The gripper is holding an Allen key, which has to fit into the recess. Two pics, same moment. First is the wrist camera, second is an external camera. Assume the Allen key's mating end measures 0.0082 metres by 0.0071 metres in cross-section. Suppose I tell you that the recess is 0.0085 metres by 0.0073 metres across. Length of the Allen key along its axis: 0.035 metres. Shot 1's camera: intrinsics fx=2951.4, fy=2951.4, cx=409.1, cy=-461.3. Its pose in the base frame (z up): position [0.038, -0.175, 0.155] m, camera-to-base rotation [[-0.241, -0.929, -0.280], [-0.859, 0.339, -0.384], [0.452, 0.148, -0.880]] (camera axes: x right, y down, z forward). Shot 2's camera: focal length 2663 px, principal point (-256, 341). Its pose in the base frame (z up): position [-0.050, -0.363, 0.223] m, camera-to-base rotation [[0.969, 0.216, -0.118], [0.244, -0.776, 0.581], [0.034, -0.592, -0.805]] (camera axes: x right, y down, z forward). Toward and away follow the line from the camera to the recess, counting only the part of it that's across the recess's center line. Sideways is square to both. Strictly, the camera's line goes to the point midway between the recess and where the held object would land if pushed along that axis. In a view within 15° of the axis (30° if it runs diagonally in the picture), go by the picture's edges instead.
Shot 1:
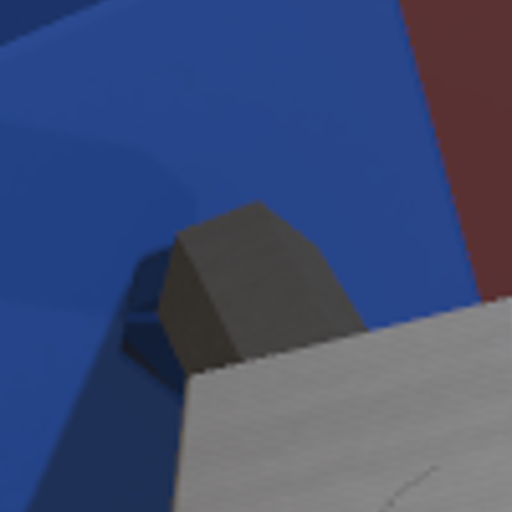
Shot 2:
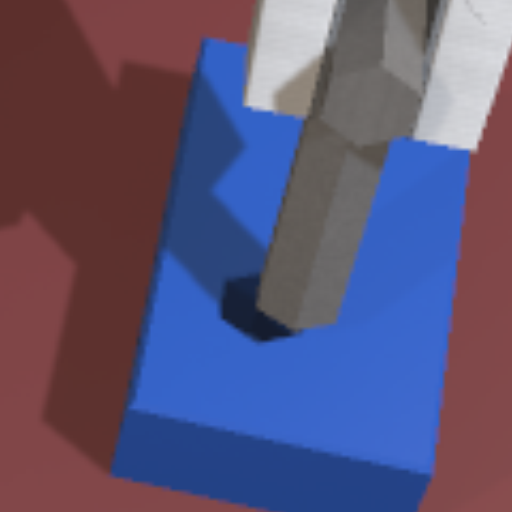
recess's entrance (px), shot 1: (201, 314)
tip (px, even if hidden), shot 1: (235, 275)
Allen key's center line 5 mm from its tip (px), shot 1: (261, 324)
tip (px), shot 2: (296, 304)
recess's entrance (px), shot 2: (263, 305)
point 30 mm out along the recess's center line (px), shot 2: (332, 84)
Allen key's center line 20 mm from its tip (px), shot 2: (346, 131)
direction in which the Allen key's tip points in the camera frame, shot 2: [-0.07, 0.72, 0.69]
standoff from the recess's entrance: 2.8 mm
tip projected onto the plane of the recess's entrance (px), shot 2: (290, 323)
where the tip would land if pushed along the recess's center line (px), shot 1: (212, 254)

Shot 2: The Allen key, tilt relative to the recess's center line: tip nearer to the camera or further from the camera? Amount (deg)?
10° nearer

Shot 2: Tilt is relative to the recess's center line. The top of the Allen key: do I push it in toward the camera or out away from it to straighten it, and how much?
In toward the camera, 10 degrees

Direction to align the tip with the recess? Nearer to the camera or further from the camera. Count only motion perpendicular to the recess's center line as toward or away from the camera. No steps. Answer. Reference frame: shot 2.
further

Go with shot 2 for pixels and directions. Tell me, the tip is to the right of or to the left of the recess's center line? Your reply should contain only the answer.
right

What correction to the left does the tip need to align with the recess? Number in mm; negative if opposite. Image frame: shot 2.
+2.8
